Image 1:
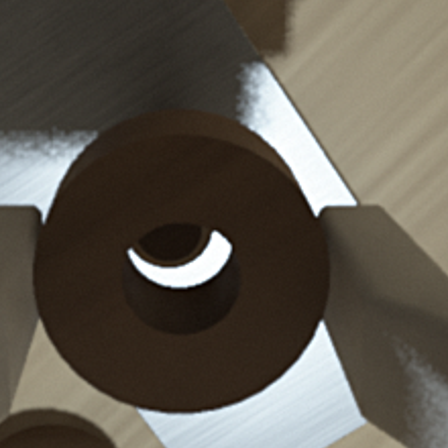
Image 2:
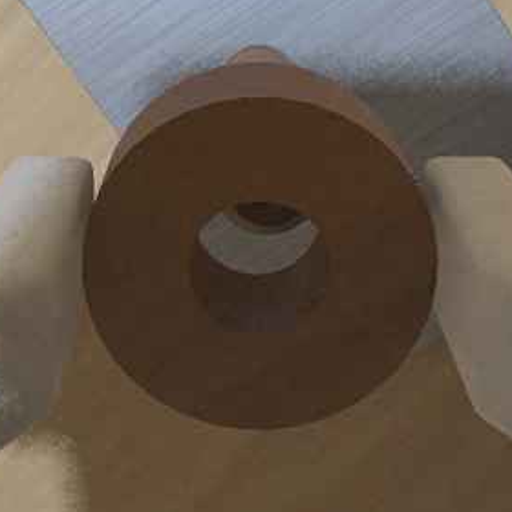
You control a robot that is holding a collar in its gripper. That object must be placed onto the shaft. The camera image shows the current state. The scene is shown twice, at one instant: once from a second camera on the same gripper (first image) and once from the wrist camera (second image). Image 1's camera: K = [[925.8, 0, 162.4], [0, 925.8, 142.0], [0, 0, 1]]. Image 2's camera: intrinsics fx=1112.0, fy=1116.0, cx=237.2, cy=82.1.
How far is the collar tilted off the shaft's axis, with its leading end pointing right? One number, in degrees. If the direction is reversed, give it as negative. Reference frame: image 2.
0
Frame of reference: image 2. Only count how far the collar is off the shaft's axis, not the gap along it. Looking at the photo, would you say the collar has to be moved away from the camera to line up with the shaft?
No
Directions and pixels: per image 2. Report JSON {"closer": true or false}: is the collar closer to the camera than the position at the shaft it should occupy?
{"closer": false}
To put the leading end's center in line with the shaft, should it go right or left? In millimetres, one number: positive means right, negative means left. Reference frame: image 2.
1.5
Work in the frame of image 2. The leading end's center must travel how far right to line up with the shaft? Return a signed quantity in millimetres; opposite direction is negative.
1.5
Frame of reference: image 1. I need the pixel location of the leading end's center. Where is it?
(179, 236)
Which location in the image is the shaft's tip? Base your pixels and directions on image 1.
(168, 230)
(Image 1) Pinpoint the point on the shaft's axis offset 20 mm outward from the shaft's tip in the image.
(169, 282)
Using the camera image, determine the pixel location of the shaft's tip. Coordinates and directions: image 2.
(267, 188)
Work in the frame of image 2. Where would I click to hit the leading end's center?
(257, 215)
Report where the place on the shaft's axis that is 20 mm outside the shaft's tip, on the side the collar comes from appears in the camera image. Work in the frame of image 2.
(273, 251)
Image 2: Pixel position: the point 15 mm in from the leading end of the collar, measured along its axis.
(259, 266)
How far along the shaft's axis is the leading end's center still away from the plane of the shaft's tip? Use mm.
6.1 mm
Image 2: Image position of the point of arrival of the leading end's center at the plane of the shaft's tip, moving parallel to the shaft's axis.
(256, 197)
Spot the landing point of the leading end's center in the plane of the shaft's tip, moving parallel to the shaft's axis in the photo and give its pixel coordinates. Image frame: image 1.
(178, 223)
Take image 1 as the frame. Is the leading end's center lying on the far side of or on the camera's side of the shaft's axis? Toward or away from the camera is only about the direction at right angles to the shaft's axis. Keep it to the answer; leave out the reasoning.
camera's side
